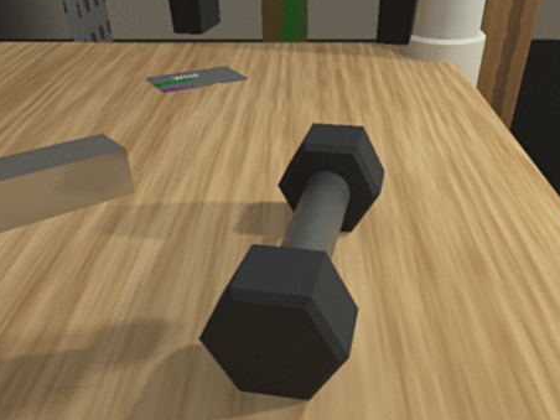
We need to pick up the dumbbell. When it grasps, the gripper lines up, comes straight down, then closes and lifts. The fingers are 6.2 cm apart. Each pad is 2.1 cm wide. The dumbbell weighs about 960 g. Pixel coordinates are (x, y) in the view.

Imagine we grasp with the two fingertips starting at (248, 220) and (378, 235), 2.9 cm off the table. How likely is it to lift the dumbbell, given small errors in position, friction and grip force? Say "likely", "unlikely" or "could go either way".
could go either way
